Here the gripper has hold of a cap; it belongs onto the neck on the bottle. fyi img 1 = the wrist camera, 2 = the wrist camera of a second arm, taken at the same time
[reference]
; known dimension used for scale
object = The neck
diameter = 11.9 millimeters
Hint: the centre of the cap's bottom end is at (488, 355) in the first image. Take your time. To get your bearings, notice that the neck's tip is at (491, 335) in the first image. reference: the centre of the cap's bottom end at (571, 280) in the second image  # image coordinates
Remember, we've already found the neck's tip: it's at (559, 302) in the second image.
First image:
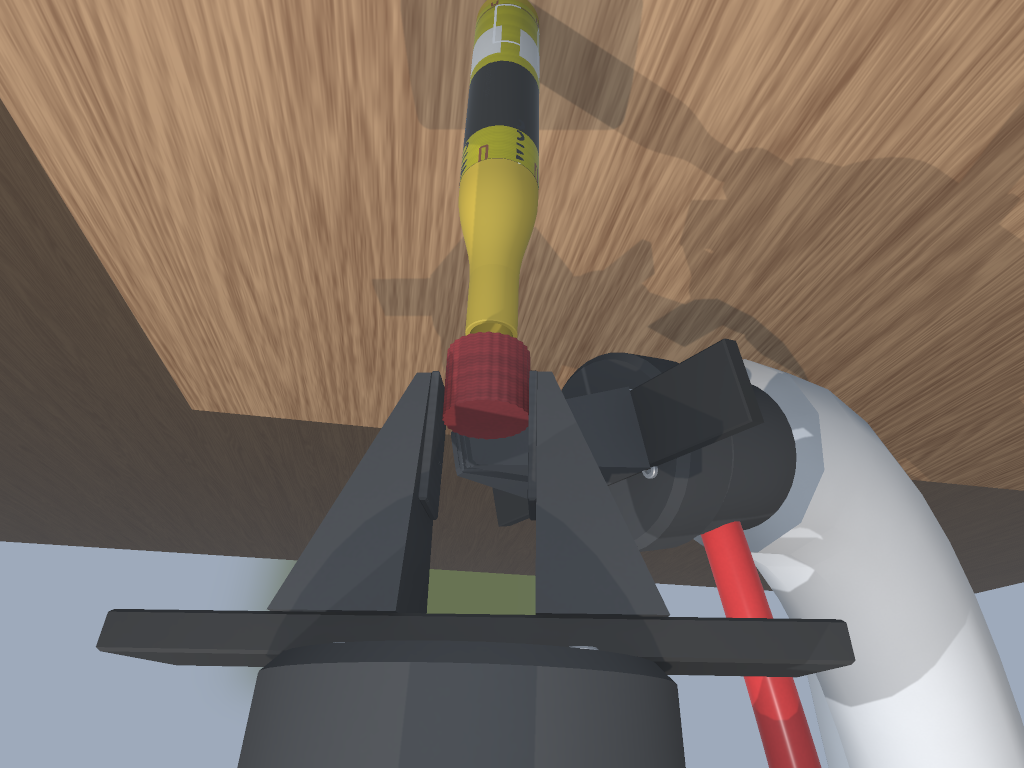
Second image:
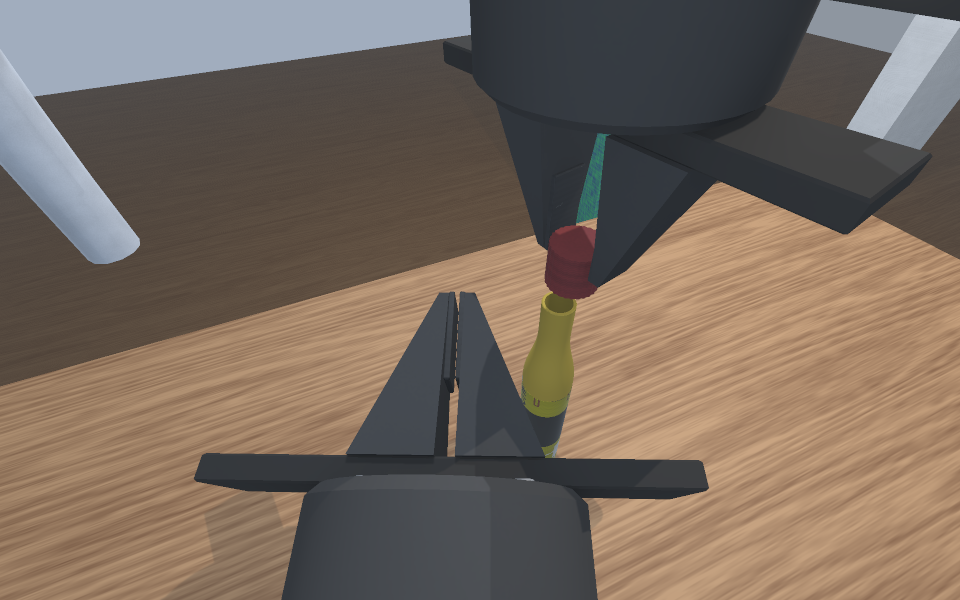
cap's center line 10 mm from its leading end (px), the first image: (487, 396)
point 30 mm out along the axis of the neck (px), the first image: (484, 458)
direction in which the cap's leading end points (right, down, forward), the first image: [0.00, -0.86, 0.50]
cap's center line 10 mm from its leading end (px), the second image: (576, 256)
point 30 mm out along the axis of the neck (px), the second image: (570, 229)
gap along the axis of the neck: 8 mm
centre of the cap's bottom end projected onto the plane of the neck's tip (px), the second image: (568, 297)
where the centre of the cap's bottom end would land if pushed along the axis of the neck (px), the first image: (490, 324)
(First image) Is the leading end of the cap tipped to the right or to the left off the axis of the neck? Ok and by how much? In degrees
1° left
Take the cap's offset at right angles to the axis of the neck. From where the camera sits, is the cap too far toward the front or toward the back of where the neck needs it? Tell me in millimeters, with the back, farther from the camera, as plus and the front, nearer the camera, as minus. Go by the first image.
-4 mm
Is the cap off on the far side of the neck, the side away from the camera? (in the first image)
No
